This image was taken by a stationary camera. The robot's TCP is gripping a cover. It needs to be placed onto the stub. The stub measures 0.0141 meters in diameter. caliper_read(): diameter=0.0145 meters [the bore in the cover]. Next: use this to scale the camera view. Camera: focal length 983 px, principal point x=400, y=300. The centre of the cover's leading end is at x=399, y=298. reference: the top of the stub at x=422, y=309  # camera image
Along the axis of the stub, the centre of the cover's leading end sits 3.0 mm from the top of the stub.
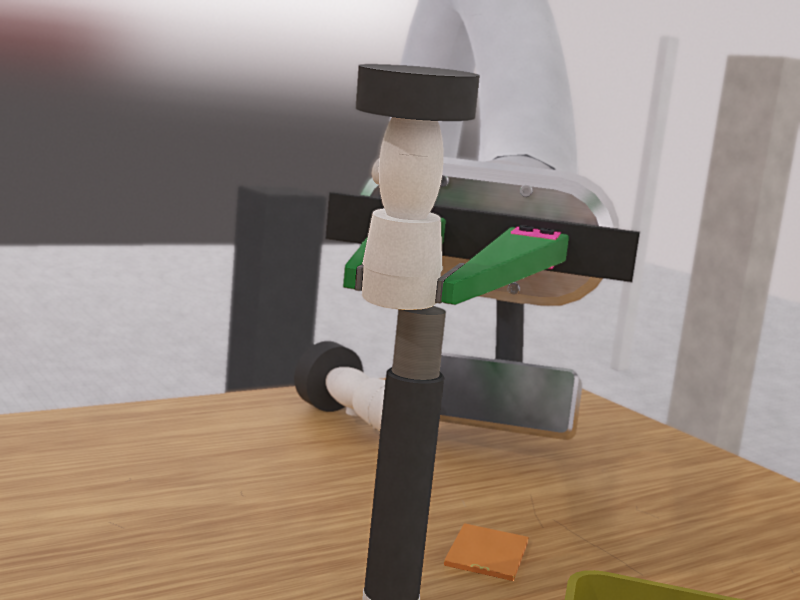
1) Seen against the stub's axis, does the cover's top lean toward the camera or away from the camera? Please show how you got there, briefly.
If it were straight, the cover would be seen about 78° from end-on
It's seen about 73° from end-on
Its top leans 78 - 73 = 5° toward the camera, so its leading end points away from the camera
Answer: toward
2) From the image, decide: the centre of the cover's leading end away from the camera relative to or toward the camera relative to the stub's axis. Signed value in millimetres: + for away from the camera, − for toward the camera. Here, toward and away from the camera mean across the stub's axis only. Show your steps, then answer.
Leading end at x=399, y=298, stub at x=422, y=309
Gap along the axis ≈ 3.0 mm
Pushed straight on, it lands at x=398, y=308
Its miss has a component of 2.3 px toward the camera
Scale that way ≈ 0.75 px/mm
Offset = 2.3 / 0.75 = 3.1 mm
Answer: -3.1
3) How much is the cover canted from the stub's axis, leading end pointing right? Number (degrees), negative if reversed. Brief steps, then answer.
Leading end at x=399, y=298
50 mm back along its center line: x=414, y=123
If it were straight, that would be at x=417, y=122
The difference has a component of 2.9 px left
At about 3.64 px/mm, that's 2.9 / 3.64 = 0.8 mm
Its top leans asin(0.8 / 50) = 1° that way, so its leading end points right
Answer: 1
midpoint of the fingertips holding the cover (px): x=398, y=285
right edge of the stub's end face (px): x=446, y=311
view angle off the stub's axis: 77°
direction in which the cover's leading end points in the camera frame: [-0.08, 0.95, 0.29]
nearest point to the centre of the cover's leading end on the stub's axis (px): x=423, y=298
